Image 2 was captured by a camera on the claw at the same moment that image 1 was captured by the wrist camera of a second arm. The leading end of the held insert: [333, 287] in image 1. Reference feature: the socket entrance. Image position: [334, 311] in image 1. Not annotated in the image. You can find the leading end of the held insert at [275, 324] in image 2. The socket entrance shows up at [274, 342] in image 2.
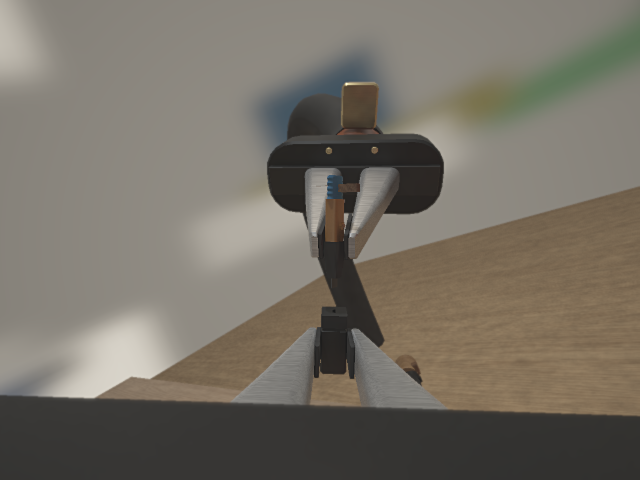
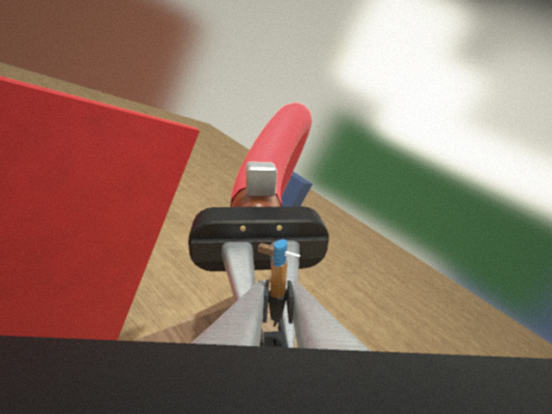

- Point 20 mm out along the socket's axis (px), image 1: [334, 270]
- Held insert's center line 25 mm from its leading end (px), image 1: [334, 234]
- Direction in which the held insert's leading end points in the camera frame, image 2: [-0.05, 0.93, 0.37]
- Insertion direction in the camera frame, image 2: [-0.04, 0.93, 0.38]
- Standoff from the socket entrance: 11.9 mm
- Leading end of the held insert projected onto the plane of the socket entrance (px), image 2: [275, 340]
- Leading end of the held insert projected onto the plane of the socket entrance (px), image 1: [333, 312]

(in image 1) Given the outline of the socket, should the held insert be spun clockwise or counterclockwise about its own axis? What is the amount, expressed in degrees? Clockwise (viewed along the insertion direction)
Hard to tell from this view: probably between 10.0° counterclockwise and 43.0° counterclockwise. I'd look again from closer, or from another side.

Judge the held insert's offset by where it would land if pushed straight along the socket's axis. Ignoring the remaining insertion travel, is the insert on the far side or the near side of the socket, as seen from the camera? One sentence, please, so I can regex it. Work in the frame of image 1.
It is on the near side.

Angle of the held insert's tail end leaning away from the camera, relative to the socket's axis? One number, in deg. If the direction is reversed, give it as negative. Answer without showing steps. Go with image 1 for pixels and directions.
-0.5
